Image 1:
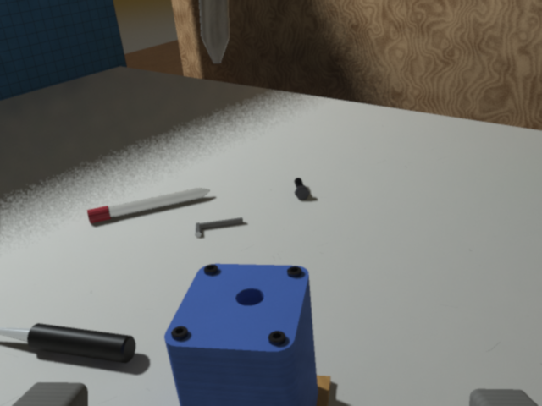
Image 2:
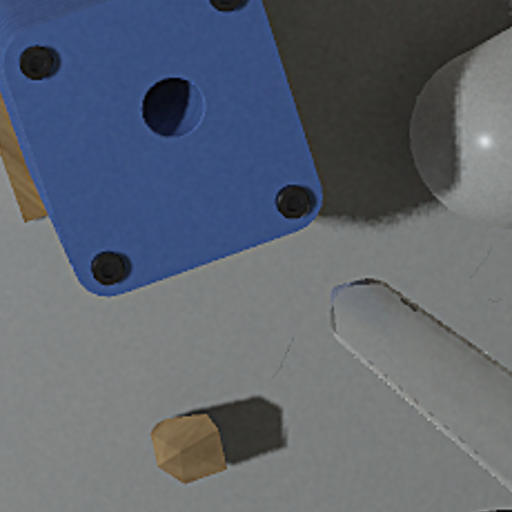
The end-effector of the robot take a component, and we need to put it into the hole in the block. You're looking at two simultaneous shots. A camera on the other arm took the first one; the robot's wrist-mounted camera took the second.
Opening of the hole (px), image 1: (250, 296)
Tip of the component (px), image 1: (216, 62)
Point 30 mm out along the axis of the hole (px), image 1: (240, 224)
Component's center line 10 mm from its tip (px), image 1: (215, 27)
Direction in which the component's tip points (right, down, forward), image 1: [0.01, 0.90, 0.44]
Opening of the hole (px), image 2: (173, 107)
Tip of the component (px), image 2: (339, 294)
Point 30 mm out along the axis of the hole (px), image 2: (220, 158)
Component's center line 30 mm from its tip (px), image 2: (471, 398)
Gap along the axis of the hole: 84 mm
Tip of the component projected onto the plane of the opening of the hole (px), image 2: (169, 106)
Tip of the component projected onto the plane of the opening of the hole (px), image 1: (249, 295)
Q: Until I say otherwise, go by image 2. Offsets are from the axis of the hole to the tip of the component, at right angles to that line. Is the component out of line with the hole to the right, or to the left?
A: left
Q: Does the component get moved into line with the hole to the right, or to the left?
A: right
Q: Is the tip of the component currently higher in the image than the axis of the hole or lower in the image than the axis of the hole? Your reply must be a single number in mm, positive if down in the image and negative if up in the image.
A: 0
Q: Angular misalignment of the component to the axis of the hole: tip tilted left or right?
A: Left
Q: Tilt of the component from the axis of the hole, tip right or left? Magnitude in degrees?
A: Left, 4°
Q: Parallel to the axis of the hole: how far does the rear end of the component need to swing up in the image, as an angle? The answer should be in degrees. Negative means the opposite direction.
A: -3
